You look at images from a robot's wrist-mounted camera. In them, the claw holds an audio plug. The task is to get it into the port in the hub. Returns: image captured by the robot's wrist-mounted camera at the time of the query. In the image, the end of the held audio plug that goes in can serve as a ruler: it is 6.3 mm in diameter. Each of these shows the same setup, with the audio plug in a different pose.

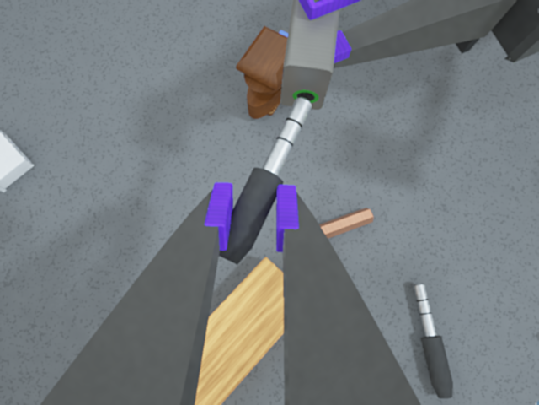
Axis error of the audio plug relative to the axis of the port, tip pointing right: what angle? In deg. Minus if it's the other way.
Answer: 18

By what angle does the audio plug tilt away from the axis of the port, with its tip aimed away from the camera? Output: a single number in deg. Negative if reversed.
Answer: -1

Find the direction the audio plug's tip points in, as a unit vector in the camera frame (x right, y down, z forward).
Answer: [0.43, -0.89, 0.18]

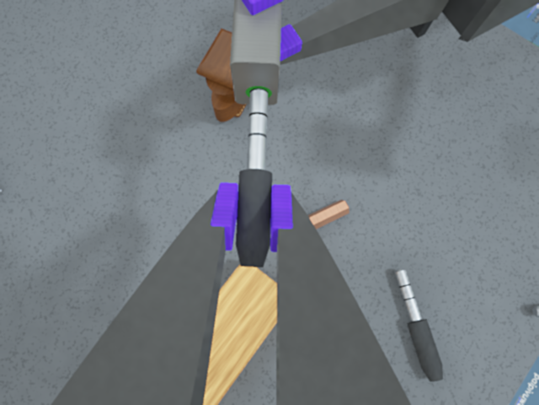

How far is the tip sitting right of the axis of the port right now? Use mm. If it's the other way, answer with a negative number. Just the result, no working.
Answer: 0

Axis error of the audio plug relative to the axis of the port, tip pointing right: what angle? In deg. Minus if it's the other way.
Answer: 0

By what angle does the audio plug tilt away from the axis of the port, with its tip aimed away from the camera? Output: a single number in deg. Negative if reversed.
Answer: -2

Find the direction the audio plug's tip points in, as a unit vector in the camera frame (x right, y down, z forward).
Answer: [0.03, -0.98, 0.20]

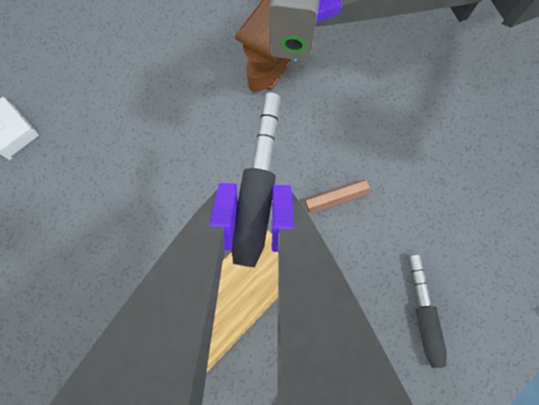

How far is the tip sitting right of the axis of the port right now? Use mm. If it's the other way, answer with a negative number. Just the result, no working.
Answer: -4

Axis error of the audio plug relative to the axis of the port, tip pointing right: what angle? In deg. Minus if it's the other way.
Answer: 0

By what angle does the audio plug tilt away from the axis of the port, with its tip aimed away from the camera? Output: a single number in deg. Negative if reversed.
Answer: 1

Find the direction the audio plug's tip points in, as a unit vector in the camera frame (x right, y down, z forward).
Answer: [0.15, -0.96, 0.24]

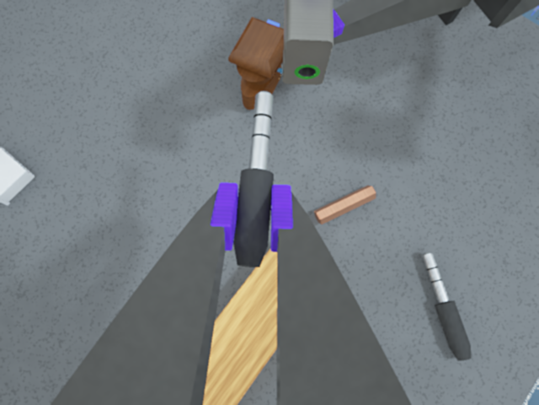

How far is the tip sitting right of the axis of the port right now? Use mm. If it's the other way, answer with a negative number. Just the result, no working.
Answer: -15

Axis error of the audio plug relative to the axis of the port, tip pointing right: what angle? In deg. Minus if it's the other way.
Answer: 3

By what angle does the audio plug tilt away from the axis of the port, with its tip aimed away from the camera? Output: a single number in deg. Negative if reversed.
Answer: 1

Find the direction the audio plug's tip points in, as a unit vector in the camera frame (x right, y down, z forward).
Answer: [0.08, -0.97, 0.24]

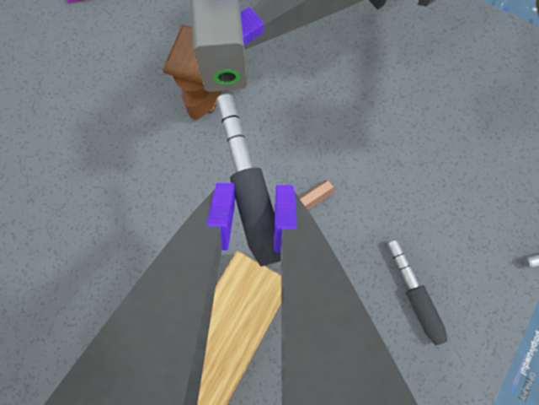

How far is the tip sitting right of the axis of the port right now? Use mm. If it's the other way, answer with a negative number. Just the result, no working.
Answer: -2

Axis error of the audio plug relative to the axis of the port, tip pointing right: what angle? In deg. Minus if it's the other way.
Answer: -10

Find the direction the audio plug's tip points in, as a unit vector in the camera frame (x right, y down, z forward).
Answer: [-0.28, -0.94, 0.22]

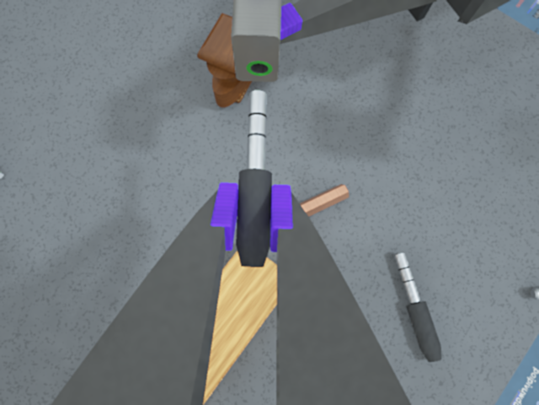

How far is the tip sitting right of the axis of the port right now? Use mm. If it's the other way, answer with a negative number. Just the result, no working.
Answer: 0

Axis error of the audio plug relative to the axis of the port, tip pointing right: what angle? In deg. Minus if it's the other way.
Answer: -1

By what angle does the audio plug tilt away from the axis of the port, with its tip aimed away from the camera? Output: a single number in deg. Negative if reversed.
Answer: -1

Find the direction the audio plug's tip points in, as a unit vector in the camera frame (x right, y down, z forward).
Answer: [0.02, -0.98, 0.21]

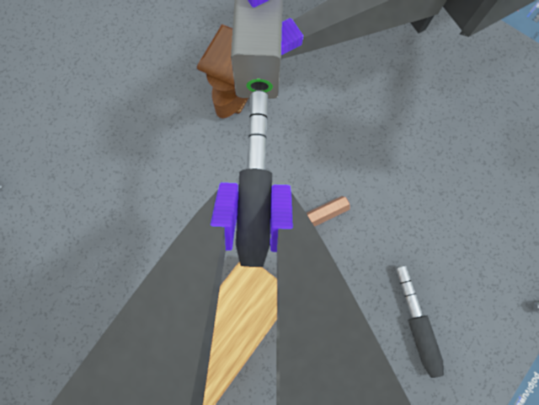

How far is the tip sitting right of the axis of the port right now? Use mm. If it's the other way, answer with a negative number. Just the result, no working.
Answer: 0

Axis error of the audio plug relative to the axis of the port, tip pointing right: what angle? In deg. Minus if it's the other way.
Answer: 0

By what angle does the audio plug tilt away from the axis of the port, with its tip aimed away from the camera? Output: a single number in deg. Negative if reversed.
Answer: 0

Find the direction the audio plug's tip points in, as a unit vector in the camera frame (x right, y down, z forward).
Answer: [0.03, -0.97, 0.23]
